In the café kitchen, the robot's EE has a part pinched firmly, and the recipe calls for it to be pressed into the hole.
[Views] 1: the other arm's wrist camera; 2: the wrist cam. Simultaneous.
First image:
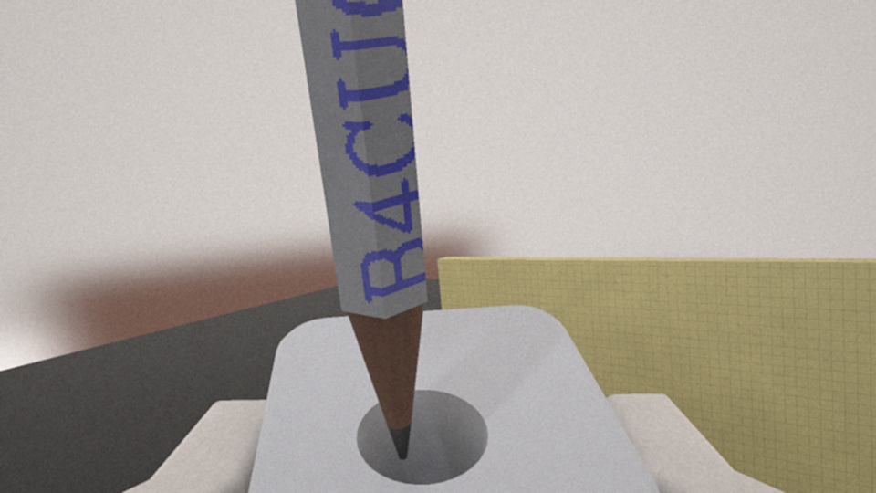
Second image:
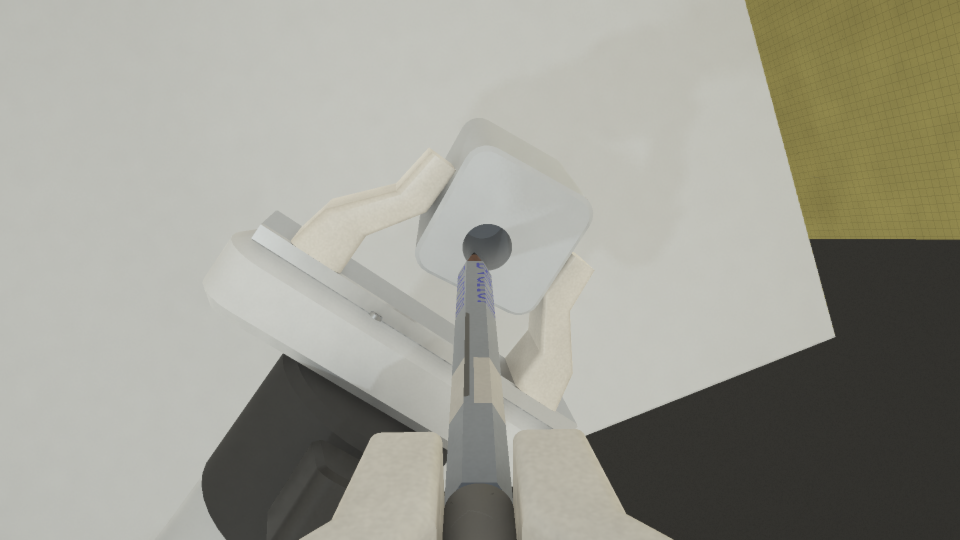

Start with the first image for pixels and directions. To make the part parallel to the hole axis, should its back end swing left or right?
Right
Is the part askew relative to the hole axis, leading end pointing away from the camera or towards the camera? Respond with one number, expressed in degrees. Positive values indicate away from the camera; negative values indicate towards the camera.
-2
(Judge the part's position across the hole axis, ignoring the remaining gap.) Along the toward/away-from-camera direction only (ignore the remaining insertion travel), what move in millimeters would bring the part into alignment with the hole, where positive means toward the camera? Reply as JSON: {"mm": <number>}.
{"mm": -4}
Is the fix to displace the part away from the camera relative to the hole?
Yes
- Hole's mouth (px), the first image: (422, 432)
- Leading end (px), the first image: (403, 457)
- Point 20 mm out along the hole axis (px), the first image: (420, 278)
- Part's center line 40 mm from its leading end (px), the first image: (358, 74)
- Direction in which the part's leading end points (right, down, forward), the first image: [0.07, 0.91, 0.40]
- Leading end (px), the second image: (474, 253)
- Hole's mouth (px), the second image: (487, 247)
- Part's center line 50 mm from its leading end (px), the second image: (475, 317)
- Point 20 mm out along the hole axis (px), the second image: (491, 272)
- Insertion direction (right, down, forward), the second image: [-0.05, -0.38, 0.93]
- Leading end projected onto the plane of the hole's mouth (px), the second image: (474, 253)
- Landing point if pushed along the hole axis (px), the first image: (403, 458)
